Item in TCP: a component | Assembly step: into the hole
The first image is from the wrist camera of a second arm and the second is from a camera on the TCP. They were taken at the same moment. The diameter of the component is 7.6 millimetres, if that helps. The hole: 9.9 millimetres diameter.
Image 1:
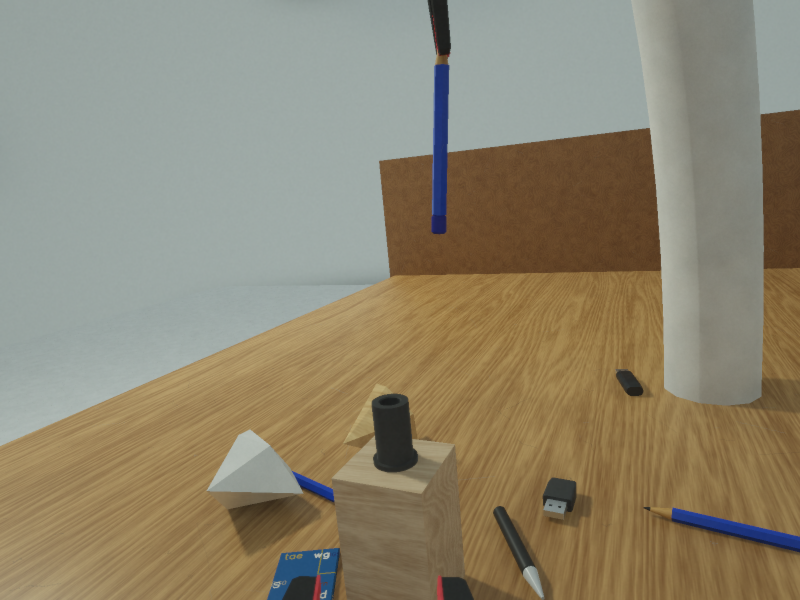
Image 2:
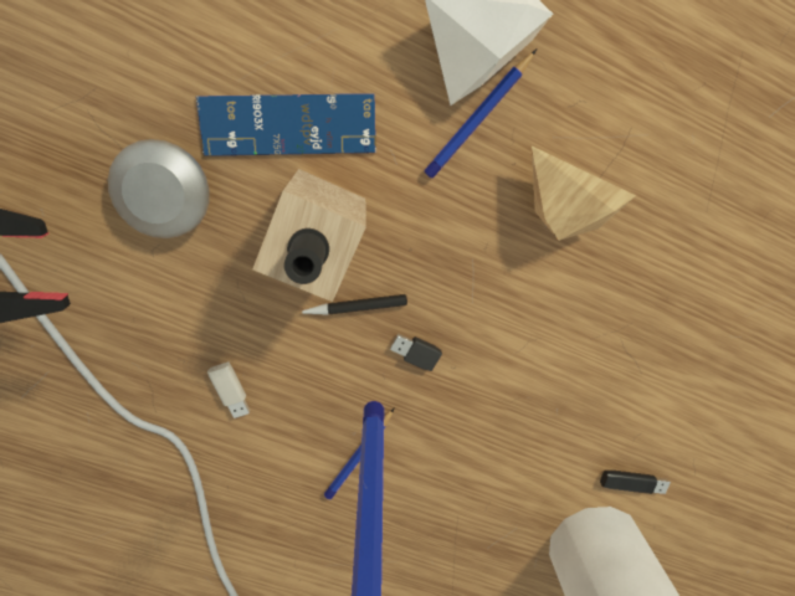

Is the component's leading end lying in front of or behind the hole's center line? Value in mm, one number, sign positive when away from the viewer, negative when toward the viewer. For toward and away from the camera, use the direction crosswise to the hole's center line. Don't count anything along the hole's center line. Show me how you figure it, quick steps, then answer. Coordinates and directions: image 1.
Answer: Image 1: leading end at [438, 233], hole at [389, 400]
Image 2: leading end at [374, 407], hole at [302, 266]
Let g be the gap along the axis, d the offset away from image 1's camera, and s the offset to the right in image 1
s ≈ 31.1 mm
In image 1 it looks 79.9 mm out along the axis: 0.92 g + 0.38 d - 0.03 s = 79.9
In image 2 it looks 40.3 mm across the axis (right is positive): 0.94 d + 0.33 s = 40.3
Solving: g = 74.7 mm, d = 32.0 mm
So: 32.0
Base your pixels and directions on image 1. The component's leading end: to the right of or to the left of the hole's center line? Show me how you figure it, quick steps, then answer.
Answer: Leading end at [438, 233], hole at [389, 400]
Gap along the axis ≈ 74.2 mm
Pushed straight in, it lands at [449, 372]
Its miss has a component of 61.7 px to the right
Scale that way ≈ 1.99 px/mm
Offset = 61.7 / 1.99 = 31.0 mm
So: Right
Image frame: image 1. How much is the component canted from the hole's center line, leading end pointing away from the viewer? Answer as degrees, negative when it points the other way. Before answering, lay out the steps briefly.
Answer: If it were straight, the component would be seen about 85° from end-on
It's seen about 83° from end-on
Its back end leans 85 - 83 = 2° toward the viewer, so its leading end points away from the viewer
So: 2
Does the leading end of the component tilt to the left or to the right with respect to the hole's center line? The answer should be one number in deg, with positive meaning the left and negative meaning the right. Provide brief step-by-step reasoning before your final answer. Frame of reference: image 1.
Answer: Leading end at [438, 233]
50 mm back along its center line: [440, 130]
If it were straight, that would be at [430, 131]
The difference has a component of 9.4 px to the right
At about 2.05 px/mm, that's 9.4 / 2.05 = 4.6 mm
Its back end leans asin(4.6 / 50) = 5° that way, so its leading end points to the left
So: 5
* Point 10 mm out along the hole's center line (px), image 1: [387, 380]
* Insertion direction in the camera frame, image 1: [0.09, 0.98, 0.18]
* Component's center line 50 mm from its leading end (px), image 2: [369, 513]
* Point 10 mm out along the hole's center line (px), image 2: [300, 273]
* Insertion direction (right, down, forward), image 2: [-0.05, -0.37, 0.93]
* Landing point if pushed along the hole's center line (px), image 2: [371, 326]
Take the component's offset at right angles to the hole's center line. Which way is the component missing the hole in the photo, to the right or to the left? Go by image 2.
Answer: It's missing it to the right.
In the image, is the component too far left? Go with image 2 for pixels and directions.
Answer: No
